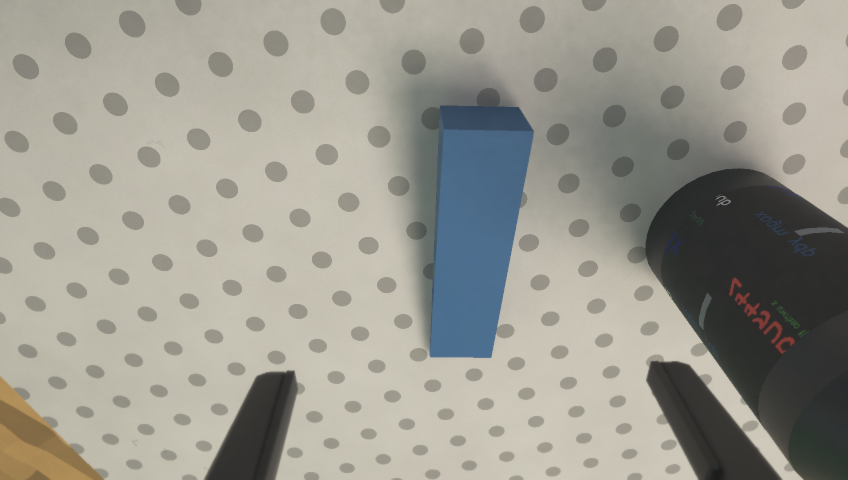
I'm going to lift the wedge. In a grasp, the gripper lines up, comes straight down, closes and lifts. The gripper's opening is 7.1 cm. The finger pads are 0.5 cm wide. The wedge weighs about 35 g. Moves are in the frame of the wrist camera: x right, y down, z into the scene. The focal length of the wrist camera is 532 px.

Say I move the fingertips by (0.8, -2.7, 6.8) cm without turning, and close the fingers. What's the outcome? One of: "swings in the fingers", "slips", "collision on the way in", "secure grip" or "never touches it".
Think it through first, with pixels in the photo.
Open fingertips: (371, 242) and (586, 237)
Their height above the table: 2.1 cm
Way in: clear.
Between the pads: nothing. They close 0.3 cm short of it.
Answer: never touches it
